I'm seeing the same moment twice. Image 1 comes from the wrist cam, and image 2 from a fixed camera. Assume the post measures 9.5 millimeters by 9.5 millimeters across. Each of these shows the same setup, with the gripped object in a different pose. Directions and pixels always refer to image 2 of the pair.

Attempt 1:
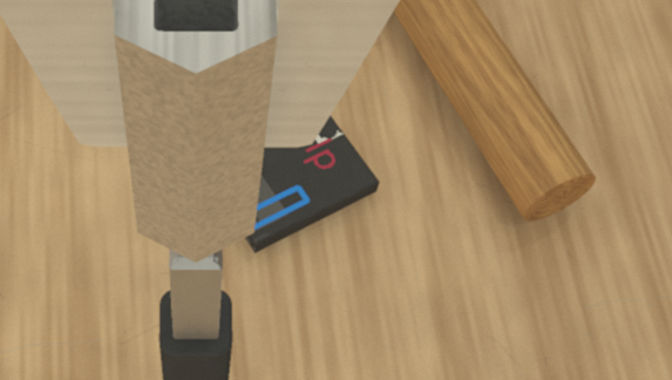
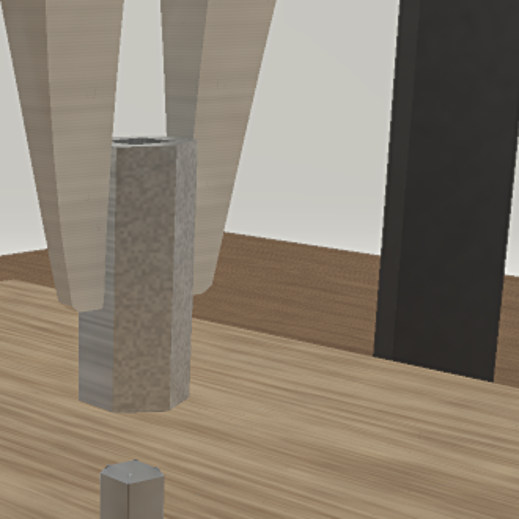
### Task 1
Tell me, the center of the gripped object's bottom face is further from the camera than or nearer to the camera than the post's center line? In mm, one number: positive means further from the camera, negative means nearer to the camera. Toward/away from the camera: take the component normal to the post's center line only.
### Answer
0.0
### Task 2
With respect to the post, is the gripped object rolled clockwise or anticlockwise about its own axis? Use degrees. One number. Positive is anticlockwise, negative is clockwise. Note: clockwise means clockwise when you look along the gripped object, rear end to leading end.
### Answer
0
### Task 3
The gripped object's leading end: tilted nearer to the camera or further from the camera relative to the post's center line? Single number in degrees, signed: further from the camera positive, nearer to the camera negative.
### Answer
0
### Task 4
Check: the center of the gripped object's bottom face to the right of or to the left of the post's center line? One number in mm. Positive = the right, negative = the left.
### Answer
0.0

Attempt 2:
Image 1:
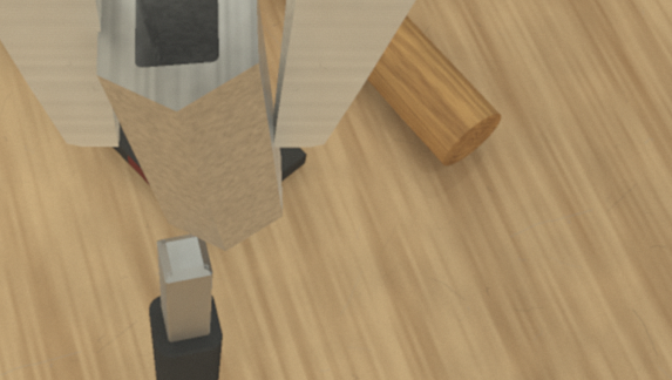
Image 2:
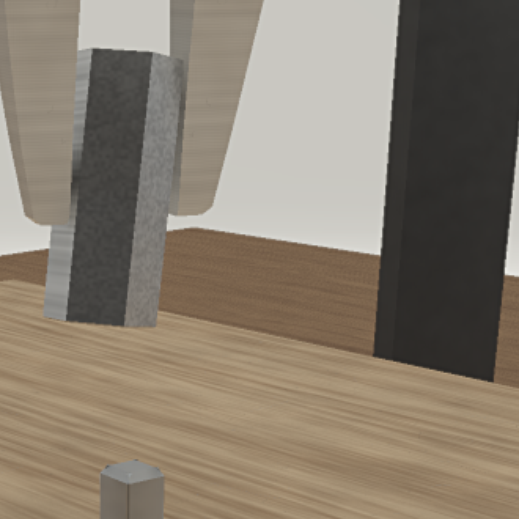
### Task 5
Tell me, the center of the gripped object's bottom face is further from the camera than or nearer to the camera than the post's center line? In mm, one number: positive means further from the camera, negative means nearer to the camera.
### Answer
-1.3
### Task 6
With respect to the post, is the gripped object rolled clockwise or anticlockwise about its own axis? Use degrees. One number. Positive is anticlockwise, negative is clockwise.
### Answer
-12
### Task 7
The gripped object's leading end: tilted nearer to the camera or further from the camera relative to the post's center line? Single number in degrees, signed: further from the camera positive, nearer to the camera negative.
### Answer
-9
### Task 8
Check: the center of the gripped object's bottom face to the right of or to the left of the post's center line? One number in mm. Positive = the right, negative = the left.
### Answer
-7.0

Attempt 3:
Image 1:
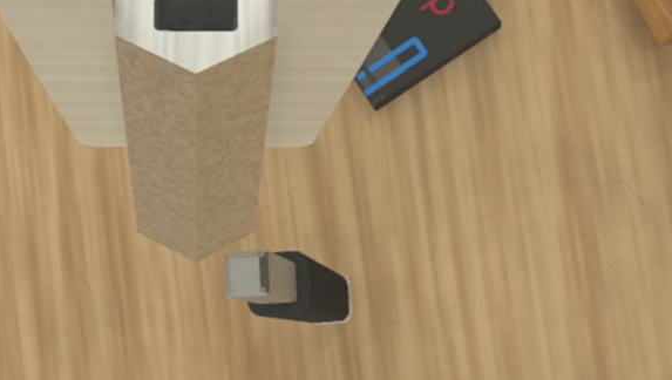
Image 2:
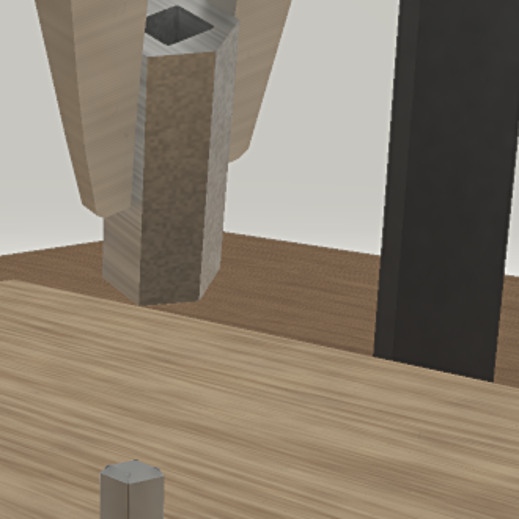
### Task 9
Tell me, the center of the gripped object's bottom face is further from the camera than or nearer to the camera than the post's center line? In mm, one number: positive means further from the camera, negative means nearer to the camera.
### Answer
-7.3
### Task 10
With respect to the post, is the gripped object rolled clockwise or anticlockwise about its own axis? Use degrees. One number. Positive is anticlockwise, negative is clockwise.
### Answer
0
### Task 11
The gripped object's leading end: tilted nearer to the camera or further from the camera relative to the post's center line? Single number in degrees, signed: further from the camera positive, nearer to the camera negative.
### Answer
26
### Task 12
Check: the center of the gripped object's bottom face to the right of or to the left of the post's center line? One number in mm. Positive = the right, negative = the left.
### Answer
4.6

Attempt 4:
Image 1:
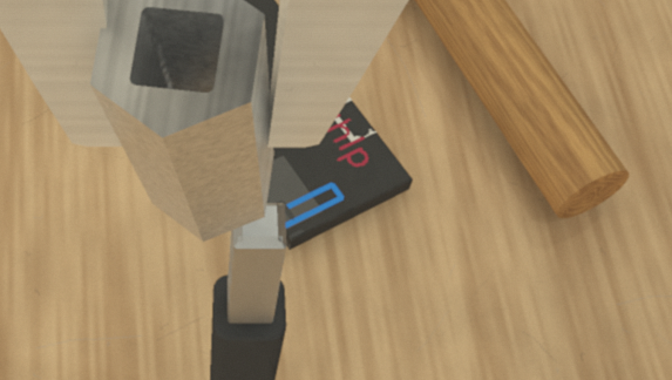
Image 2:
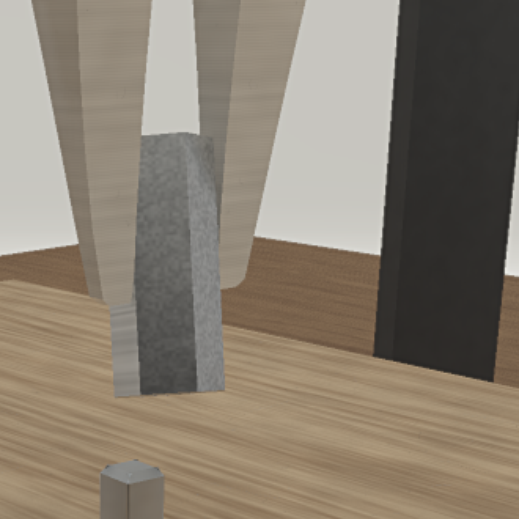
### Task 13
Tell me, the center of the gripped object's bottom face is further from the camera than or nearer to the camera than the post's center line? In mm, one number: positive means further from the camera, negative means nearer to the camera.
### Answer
5.1
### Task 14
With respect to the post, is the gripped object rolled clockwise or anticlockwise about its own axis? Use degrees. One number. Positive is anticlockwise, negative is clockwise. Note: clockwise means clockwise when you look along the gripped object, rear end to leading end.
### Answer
-9
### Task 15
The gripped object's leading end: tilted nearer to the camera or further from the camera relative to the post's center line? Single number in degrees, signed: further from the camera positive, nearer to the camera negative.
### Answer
-15
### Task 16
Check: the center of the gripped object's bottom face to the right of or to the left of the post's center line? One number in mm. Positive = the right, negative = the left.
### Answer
6.9
